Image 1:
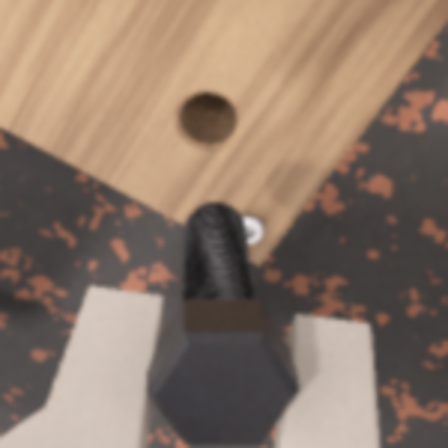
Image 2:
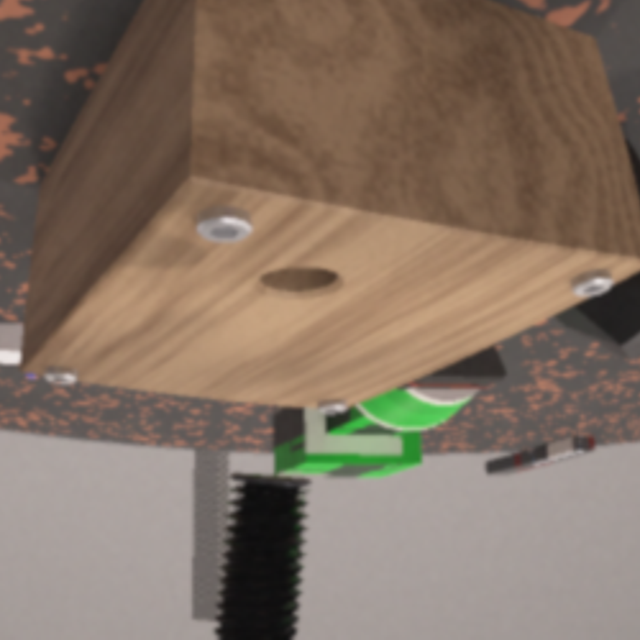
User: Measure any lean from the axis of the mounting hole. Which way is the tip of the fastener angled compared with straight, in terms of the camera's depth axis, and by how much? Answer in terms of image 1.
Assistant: Away from the camera, 10°

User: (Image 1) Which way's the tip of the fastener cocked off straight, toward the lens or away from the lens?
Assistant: Away

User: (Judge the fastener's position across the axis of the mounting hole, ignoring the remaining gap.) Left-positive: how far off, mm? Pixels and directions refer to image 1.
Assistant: -3.8 mm

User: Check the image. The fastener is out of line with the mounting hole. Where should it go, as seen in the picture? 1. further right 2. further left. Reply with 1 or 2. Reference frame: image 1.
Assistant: 2

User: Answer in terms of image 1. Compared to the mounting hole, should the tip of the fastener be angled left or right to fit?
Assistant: Right.

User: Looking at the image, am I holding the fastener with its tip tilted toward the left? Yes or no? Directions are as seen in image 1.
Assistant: Yes

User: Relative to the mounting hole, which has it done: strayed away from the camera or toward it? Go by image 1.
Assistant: away

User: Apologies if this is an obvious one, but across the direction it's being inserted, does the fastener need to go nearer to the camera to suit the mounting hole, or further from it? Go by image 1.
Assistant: nearer
